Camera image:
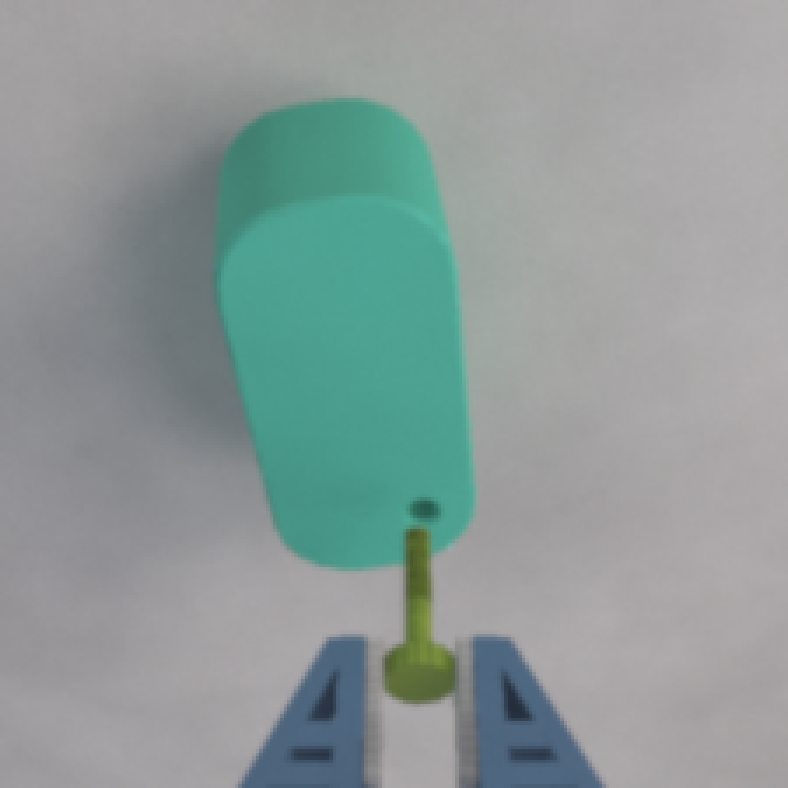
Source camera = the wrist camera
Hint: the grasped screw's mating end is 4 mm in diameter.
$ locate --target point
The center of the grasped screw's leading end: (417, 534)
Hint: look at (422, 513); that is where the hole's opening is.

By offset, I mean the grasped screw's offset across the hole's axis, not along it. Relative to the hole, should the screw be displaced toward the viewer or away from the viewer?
Away from the viewer
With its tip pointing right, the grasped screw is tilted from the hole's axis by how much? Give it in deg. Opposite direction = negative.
5
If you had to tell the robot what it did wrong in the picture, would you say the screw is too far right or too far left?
I'd say it's too far left.
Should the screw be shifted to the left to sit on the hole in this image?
No
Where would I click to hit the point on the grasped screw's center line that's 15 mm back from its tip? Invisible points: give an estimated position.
(418, 617)
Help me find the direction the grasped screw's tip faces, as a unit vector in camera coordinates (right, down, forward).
[0.00, -0.72, 0.70]
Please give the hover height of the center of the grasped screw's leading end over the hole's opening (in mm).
7.4
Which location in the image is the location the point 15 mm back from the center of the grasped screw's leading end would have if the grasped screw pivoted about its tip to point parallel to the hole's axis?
(428, 614)
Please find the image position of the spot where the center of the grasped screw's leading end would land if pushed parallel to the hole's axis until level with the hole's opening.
(412, 499)
